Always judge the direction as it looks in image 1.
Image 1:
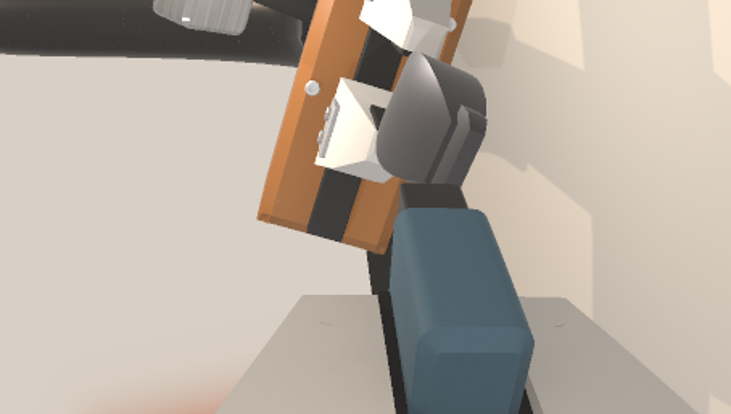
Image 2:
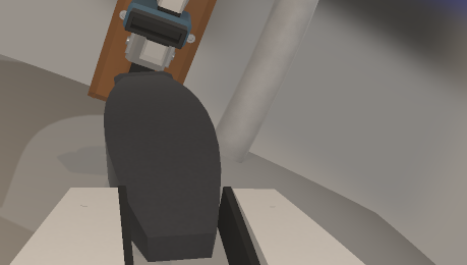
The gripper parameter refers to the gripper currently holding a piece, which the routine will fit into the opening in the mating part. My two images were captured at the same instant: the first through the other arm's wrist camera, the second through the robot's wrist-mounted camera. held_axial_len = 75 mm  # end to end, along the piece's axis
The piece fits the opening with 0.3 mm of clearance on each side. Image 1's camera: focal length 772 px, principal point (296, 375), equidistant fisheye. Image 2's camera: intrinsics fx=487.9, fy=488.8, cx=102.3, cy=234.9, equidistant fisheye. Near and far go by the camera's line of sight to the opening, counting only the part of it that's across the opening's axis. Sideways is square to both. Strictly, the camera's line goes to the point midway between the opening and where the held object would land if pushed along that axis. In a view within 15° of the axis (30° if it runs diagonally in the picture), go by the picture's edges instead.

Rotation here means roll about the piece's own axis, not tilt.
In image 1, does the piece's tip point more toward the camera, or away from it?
toward

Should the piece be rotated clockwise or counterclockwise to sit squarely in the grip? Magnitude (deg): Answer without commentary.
counterclockwise, 4.8°
